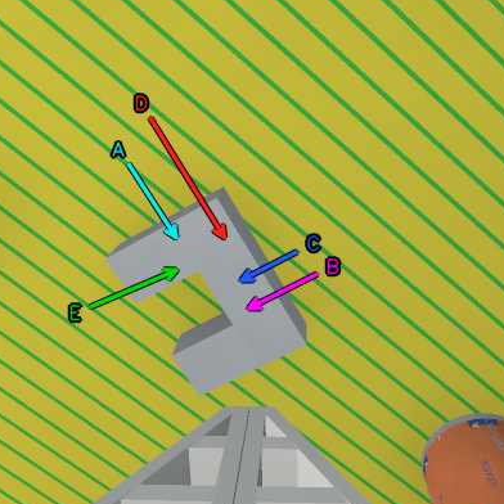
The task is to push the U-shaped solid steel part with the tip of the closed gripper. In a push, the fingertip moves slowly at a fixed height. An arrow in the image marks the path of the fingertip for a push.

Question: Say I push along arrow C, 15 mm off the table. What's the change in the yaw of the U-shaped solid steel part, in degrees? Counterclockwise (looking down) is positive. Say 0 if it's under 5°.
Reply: 0
